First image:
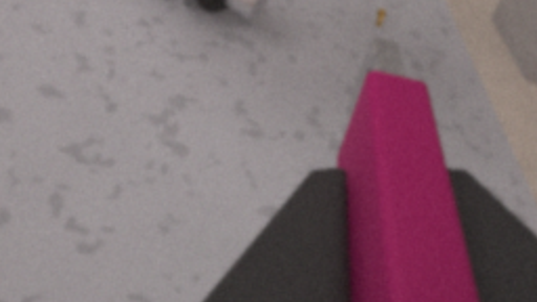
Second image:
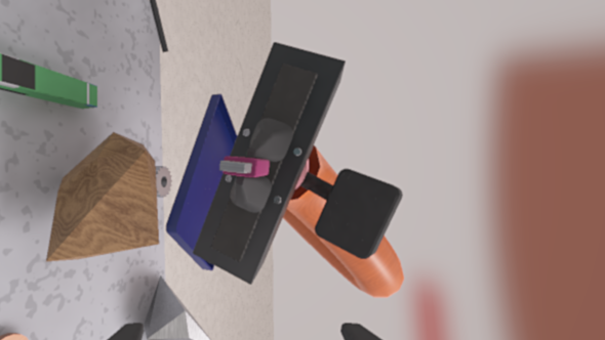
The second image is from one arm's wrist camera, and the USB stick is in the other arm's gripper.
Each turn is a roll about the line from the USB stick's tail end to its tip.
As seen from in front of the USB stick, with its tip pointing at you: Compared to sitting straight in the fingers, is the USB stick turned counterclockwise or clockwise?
Counterclockwise
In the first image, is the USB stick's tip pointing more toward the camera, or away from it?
Away
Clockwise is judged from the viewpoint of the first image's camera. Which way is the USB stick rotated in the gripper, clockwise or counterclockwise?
Clockwise
